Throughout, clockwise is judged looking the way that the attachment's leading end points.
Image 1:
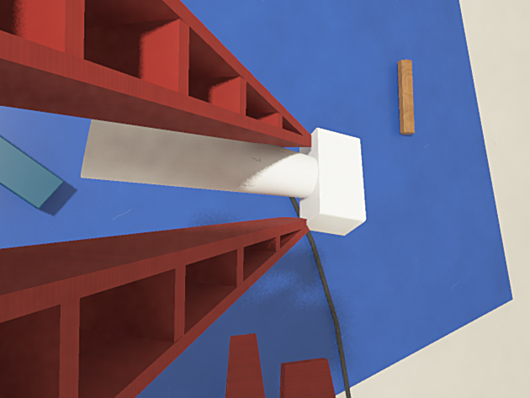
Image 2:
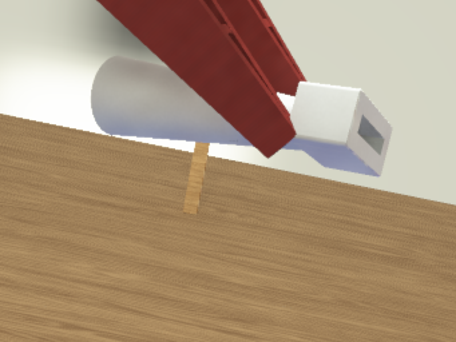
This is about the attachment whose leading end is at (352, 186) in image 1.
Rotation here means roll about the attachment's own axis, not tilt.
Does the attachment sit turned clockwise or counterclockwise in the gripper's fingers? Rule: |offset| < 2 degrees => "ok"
counterclockwise
